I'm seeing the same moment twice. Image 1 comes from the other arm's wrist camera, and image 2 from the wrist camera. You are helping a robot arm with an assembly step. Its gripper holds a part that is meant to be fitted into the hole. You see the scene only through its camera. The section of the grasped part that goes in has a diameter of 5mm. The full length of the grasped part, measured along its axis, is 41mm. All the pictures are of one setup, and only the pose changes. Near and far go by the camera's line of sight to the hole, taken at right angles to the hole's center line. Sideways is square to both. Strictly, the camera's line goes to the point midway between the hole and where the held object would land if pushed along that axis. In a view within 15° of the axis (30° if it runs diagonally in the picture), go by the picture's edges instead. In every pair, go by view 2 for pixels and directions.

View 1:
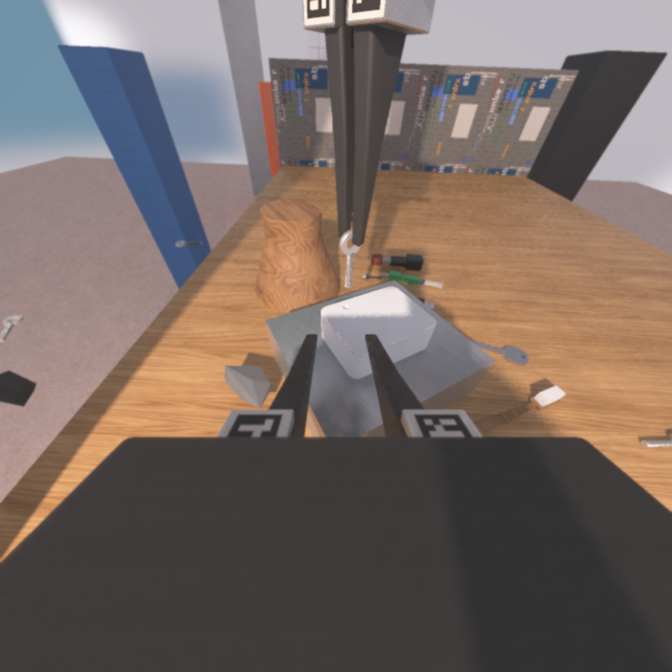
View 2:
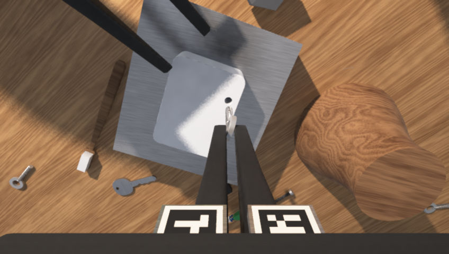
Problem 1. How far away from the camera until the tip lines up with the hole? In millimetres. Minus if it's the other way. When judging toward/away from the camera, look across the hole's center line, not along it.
0.0
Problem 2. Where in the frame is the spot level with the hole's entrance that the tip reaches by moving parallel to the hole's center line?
(228, 101)
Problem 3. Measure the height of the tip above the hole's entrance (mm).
19.6 mm

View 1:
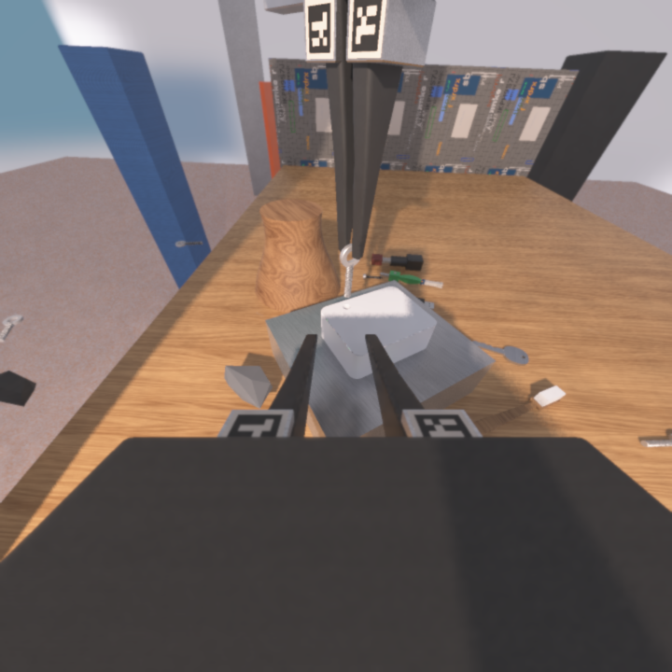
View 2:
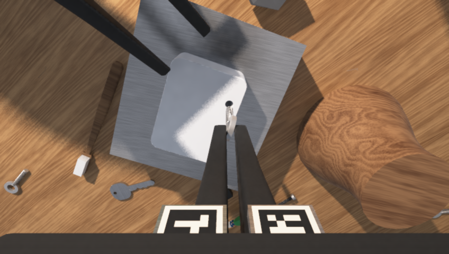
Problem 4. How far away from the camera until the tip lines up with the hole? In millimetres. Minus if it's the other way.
-0.1
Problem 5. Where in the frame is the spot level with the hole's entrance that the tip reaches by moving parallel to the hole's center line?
(229, 104)
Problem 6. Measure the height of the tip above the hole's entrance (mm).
10.6 mm

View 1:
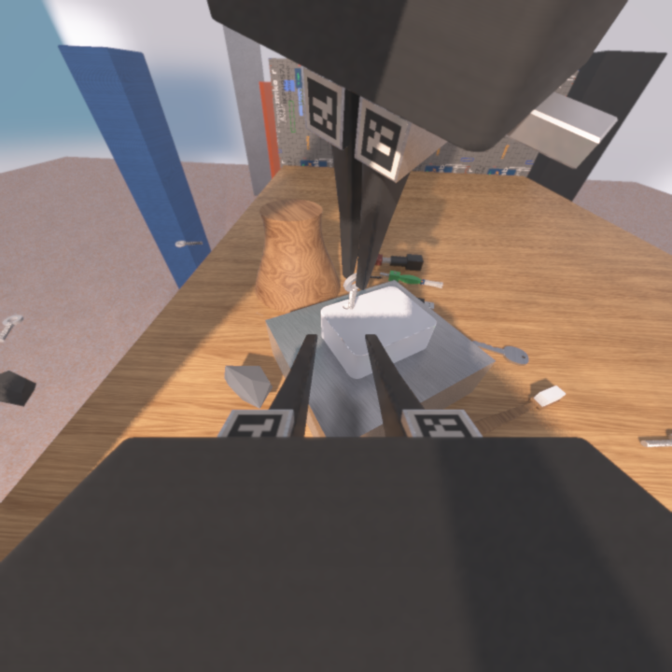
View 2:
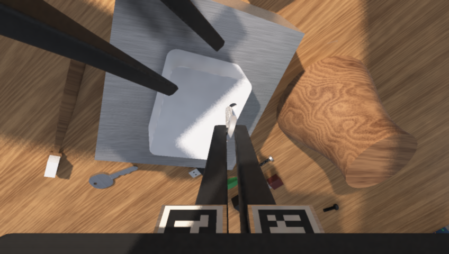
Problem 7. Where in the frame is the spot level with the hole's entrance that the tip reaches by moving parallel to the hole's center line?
(228, 108)
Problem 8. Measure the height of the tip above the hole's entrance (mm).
1.0 mm

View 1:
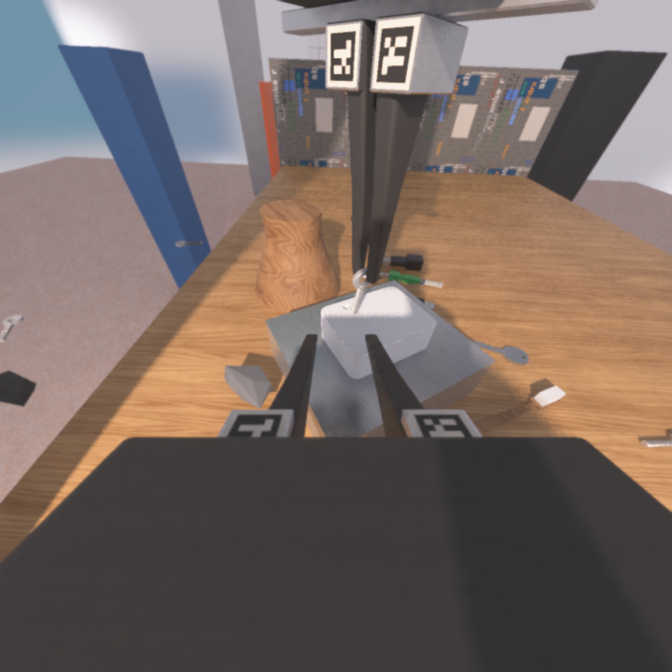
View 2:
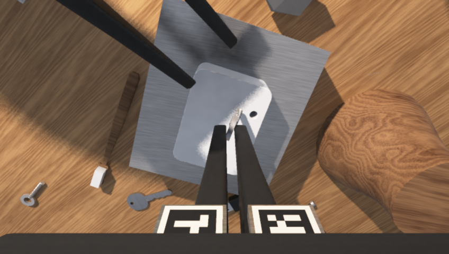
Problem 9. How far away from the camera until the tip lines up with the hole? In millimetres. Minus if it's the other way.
6.7
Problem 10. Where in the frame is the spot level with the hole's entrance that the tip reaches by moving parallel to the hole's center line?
(238, 109)
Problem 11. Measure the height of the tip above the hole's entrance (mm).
3.5 mm

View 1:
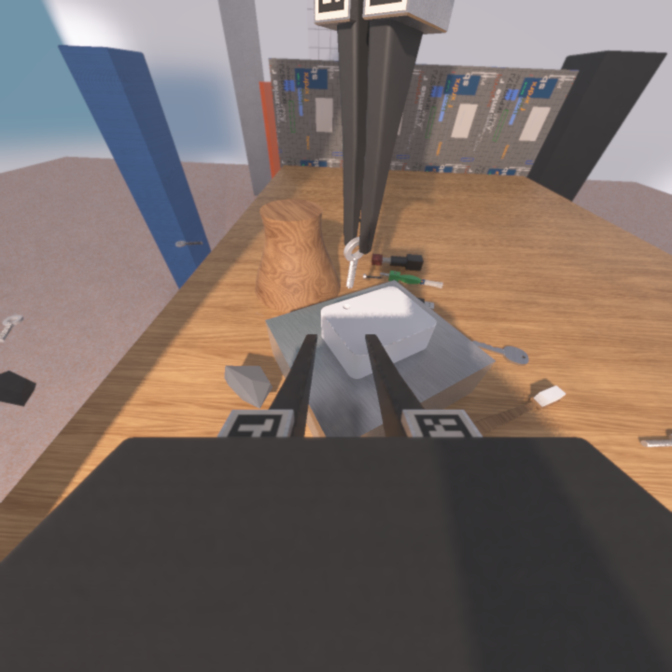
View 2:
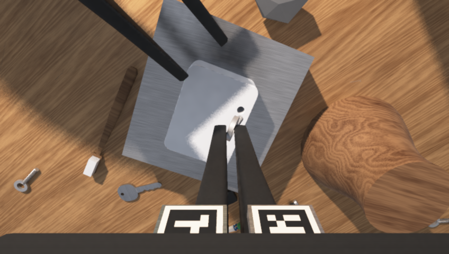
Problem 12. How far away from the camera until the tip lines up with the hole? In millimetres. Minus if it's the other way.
0.7
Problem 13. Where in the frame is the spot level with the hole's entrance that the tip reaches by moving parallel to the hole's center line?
(238, 109)
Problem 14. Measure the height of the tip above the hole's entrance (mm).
20.8 mm

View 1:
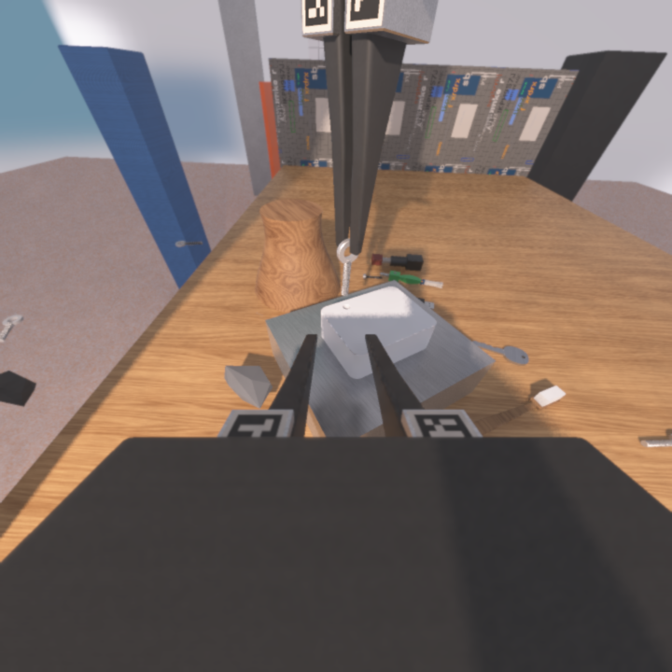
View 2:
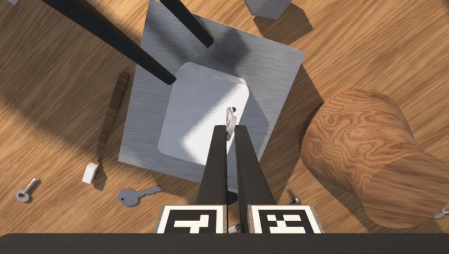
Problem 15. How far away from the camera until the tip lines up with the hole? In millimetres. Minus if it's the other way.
6.4
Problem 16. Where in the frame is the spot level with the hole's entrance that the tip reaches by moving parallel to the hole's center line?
(229, 103)
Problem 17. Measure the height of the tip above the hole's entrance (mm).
16.9 mm
